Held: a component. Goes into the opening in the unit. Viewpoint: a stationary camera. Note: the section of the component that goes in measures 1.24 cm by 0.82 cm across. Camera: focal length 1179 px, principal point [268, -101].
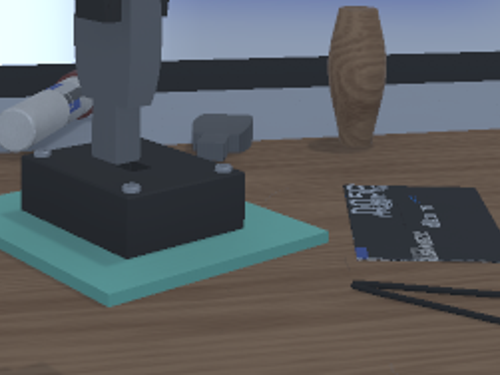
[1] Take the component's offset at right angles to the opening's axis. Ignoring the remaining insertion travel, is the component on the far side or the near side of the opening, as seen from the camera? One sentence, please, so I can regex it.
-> It is on the near side.
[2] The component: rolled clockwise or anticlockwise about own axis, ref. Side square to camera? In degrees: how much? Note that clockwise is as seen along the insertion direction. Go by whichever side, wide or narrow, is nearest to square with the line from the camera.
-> 36° anticlockwise
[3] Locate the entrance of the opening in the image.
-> [131, 165]
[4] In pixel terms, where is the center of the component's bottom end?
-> [115, 157]
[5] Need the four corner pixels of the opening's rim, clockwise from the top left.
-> [110, 164], [131, 160], [153, 167], [132, 172]
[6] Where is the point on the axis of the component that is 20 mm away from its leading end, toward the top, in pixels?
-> [116, 86]
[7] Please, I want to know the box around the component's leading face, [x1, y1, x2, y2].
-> [91, 151, 139, 164]
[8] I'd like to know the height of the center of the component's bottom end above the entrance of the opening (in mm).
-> 27.2
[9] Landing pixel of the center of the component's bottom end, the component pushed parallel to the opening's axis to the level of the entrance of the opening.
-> [114, 254]
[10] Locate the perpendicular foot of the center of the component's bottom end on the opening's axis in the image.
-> [132, 90]
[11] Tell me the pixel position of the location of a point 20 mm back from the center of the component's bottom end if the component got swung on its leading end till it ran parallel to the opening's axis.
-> [116, 86]
